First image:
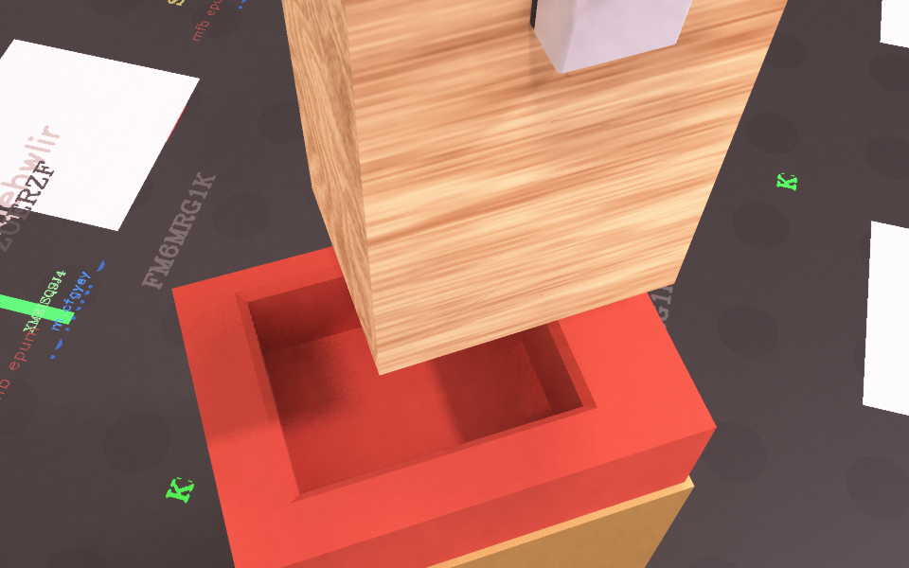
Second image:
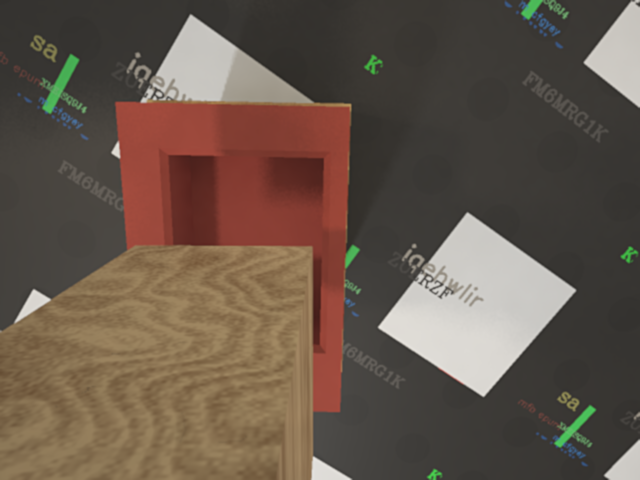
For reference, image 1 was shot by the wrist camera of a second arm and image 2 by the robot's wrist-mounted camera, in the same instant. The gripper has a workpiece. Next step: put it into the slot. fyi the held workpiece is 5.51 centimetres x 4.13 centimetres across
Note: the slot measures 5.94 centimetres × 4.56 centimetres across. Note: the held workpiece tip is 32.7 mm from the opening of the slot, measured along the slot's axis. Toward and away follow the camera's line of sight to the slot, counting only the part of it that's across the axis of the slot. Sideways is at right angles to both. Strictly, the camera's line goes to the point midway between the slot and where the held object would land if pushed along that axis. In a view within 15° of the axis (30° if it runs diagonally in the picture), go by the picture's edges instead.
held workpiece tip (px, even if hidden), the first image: (488, 237)
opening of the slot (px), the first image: (410, 348)
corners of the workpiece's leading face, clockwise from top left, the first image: (317, 192), (578, 122), (667, 283), (382, 372)
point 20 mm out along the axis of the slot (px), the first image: (408, 298)
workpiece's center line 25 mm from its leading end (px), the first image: (496, 150)
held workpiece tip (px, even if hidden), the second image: (229, 352)
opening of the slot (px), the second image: (246, 256)
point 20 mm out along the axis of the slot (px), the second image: (235, 276)
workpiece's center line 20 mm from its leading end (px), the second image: (210, 396)
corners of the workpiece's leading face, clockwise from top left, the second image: (140, 247), (309, 248), (310, 447), (158, 445)
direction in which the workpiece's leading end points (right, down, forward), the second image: [0.02, -0.25, 0.97]
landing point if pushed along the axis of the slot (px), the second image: (249, 305)
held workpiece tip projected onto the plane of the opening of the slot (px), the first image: (481, 325)
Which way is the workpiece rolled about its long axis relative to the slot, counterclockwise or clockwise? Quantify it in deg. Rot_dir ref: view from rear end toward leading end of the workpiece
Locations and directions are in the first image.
1° counterclockwise
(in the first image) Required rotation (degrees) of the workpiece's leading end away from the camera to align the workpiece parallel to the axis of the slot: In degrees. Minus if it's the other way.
-1
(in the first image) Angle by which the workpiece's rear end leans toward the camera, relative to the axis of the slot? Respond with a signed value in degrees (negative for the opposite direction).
1
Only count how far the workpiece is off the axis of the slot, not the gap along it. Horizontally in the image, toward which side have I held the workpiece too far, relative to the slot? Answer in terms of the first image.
The right.
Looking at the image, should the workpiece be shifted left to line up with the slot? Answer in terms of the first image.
Yes
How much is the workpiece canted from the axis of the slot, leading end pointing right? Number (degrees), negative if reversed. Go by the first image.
0
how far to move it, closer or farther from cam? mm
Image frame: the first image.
closer, 6 mm
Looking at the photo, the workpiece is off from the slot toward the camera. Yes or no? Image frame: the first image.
No
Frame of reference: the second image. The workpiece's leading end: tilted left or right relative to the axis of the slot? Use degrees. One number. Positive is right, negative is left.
1
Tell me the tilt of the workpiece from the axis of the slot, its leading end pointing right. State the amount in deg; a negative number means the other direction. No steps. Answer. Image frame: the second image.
1
